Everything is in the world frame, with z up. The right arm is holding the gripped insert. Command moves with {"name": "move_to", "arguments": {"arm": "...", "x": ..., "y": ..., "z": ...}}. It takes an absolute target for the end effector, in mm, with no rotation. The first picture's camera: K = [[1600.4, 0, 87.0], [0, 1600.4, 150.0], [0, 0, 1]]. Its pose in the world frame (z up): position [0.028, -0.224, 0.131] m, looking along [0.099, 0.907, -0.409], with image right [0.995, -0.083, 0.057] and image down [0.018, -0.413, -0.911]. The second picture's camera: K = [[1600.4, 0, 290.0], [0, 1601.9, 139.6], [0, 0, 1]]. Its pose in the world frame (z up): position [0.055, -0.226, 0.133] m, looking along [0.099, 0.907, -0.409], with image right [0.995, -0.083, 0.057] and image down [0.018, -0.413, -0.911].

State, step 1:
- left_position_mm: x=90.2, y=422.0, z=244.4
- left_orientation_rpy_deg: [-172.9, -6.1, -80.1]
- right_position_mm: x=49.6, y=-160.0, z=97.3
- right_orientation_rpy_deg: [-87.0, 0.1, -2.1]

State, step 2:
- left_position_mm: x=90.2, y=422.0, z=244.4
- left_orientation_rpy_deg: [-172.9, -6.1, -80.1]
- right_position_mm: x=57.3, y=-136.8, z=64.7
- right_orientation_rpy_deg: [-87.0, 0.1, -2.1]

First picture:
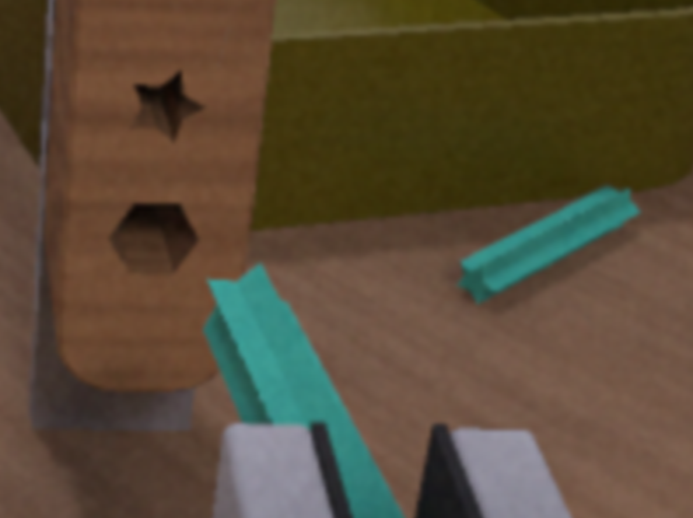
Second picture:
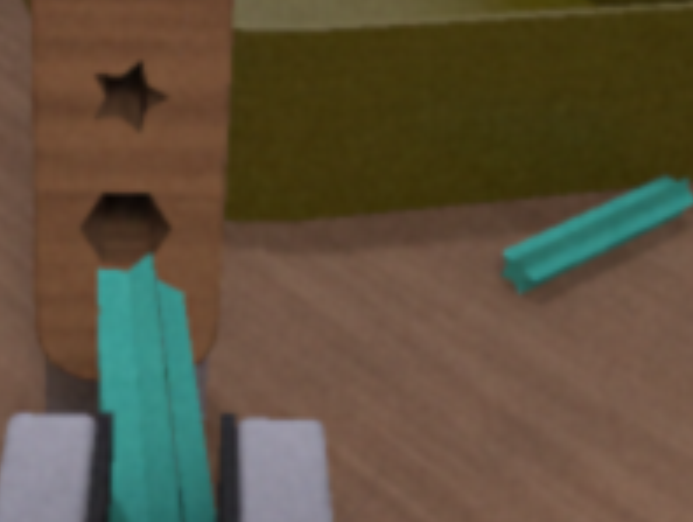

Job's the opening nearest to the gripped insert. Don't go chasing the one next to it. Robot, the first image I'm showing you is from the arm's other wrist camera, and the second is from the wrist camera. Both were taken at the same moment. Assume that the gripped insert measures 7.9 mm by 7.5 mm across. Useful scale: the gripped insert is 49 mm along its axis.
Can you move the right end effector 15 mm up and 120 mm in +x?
{"name": "move_to", "arguments": {"arm": "right", "x": 177.3, "y": -136.8, "z": 79.7}}
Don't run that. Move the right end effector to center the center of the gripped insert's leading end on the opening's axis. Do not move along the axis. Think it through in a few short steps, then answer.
Now at x=57.3, y=-136.8, z=64.7
Move by x=-1.1, y=0.0, z=-0.2
x: 57.3 - 1.1 = 56.2
y: -136.8 + 0.0 = -136.8
z: 64.7 - 0.2 = 64.5
Answer: {"name": "move_to", "arguments": {"arm": "right", "x": 56.2, "y": -136.8, "z": 64.5}}
